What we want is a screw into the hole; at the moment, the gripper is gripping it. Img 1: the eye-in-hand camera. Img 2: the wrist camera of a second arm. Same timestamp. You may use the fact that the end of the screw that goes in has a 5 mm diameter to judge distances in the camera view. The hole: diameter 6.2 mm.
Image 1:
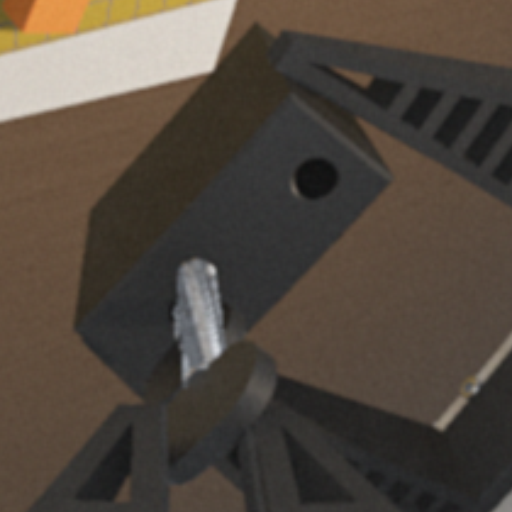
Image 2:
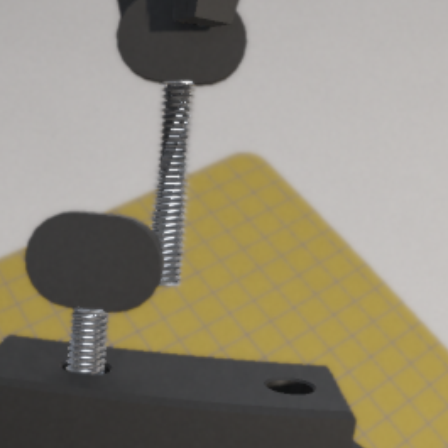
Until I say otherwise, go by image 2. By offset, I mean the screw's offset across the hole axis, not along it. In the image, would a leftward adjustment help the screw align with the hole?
No

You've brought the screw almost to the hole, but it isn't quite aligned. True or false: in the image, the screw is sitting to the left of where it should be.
True

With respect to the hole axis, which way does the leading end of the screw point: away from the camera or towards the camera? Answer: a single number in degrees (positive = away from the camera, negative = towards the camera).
0

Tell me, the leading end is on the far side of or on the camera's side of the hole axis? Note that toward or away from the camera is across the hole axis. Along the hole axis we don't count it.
Far side
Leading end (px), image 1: (196, 275)
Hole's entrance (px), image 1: (315, 180)
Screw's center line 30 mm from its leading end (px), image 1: (208, 399)
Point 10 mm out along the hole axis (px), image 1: (327, 207)
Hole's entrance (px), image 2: (290, 385)
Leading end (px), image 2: (162, 283)
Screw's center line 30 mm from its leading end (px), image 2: (180, 59)
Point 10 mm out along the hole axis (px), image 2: (300, 310)
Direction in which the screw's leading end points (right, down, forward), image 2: [-0.07, 1.00, 0.03]
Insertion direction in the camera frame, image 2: [-0.07, 1.00, 0.03]
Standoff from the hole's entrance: 0.0106 m
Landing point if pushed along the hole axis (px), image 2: (155, 358)
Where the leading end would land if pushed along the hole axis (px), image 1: (193, 242)

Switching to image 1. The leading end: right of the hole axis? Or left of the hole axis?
Left
